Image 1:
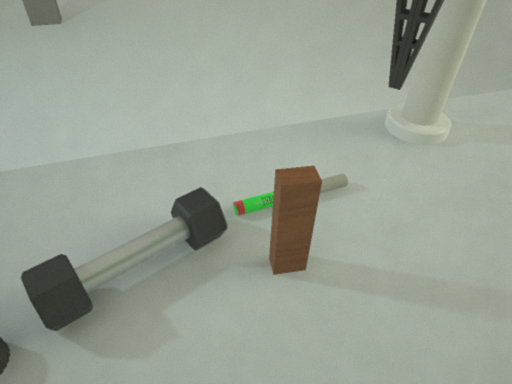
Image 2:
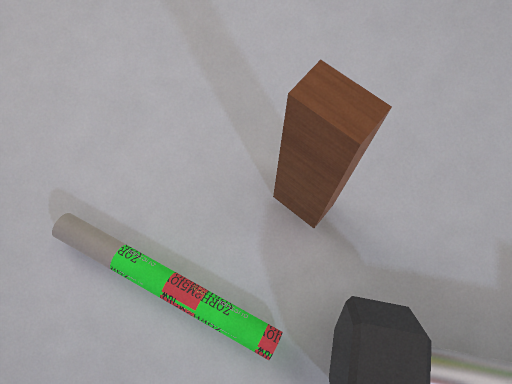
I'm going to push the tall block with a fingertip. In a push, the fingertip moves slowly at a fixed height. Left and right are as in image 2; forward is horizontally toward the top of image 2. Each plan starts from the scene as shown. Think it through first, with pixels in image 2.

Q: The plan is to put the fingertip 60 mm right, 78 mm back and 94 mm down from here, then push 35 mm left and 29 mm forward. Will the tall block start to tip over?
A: Center of mass: (316, 163)
Path: (421, 206) to (323, 136)
The push is 93 mm up, and the edge of the base is 17 mm past the center of mass.
Tipping takes table friction over about 0.2, and most tables have more.
Answer: Yes

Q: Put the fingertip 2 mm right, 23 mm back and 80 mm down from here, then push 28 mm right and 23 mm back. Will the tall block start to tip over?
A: Center of mass: (316, 163)
Path: (267, 58) to (343, 109)
The push is 107 mm up, and the edge of the base is 16 mm past the center of mass.
Tipping takes table friction over about 0.1, and most tables have more.
Answer: Yes
